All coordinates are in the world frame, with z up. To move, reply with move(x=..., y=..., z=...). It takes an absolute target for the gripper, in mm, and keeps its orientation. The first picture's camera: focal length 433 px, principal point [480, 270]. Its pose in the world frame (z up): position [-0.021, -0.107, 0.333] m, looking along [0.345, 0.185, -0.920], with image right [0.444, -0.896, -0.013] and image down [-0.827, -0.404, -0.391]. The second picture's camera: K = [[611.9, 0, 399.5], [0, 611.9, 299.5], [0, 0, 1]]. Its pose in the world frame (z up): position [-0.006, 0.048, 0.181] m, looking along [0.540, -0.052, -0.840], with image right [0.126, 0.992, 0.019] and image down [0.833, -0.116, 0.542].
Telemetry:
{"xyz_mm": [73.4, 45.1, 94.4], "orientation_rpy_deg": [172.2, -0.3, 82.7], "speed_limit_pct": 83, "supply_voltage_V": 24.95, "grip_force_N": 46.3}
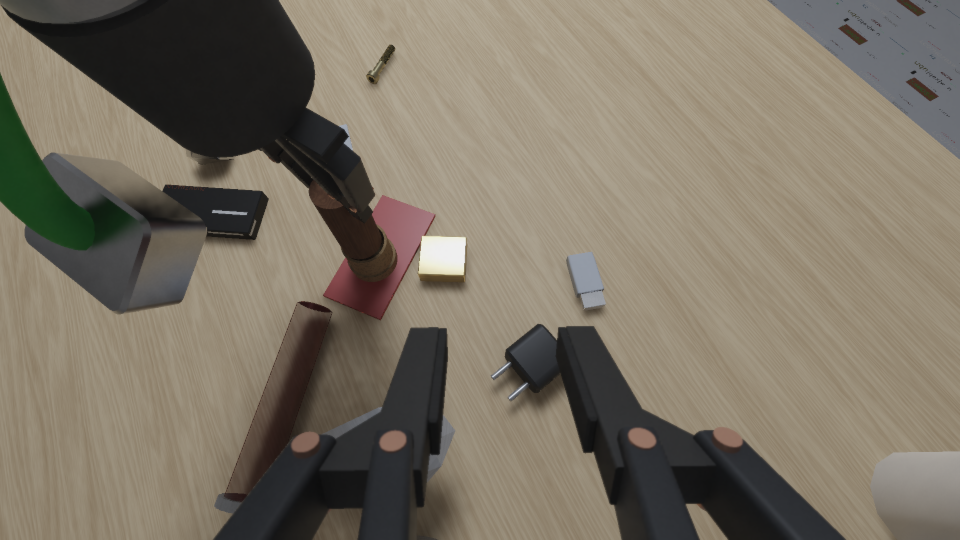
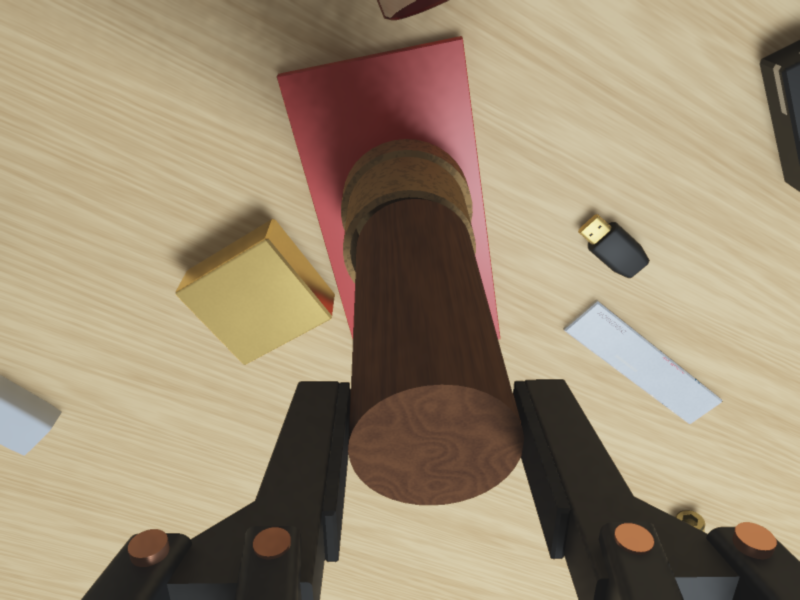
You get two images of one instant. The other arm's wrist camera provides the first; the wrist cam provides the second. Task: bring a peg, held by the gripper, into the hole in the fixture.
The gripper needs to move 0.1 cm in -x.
move(x=72.4, y=45.1, z=94.4)
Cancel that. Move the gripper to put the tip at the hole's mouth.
move(x=73.9, y=43.9, z=93.7)
